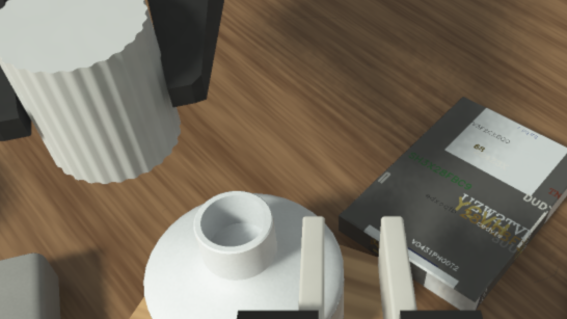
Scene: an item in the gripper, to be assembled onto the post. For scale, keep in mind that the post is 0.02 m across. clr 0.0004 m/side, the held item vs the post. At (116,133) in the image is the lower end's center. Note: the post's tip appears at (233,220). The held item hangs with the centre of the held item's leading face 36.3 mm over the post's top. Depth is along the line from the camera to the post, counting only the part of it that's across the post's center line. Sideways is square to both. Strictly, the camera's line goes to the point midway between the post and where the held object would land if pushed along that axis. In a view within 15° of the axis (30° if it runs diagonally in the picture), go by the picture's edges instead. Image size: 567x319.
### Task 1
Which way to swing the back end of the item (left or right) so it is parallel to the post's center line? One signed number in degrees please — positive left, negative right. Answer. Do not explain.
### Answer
-1
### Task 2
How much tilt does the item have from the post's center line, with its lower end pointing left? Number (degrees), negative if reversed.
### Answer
-1
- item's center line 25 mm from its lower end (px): (71,27)
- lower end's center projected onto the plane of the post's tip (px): (159,242)
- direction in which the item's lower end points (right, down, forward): [0.02, 0.56, 0.83]
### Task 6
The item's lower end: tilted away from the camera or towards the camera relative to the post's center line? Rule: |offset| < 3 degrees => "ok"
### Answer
ok
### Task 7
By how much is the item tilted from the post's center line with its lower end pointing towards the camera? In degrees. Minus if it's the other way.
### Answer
-2
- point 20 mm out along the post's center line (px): (221,165)
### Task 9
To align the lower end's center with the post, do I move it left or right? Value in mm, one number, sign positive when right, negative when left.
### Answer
18.8
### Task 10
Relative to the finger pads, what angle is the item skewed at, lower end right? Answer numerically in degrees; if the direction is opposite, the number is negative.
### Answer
1
